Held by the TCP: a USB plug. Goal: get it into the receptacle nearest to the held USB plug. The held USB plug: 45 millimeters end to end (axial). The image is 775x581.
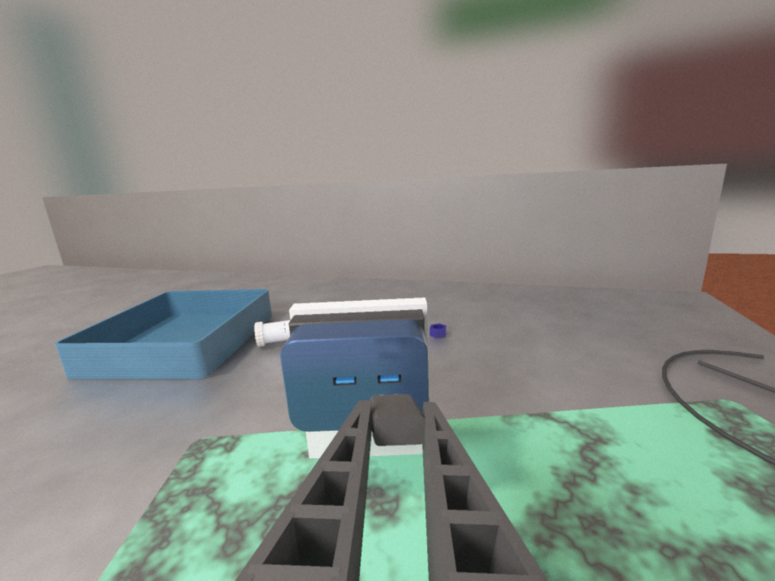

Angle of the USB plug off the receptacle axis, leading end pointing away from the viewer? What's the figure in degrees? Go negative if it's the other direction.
20.4
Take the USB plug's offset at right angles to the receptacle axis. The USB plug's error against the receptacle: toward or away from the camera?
Toward
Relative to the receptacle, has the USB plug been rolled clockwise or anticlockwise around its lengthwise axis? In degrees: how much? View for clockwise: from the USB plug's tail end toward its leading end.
clockwise, 3.3 deg
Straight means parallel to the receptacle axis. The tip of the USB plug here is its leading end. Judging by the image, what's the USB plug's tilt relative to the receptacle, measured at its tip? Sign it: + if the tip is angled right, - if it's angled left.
-4.9°
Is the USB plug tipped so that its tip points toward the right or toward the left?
Its tip points toward the left.
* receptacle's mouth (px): (389, 379)
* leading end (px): (389, 399)
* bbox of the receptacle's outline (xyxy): [377, 374, 401, 383]
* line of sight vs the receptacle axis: 31.2 deg
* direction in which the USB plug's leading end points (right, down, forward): [-0.08, 0.07, 0.99]
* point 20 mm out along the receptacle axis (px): (389, 401)
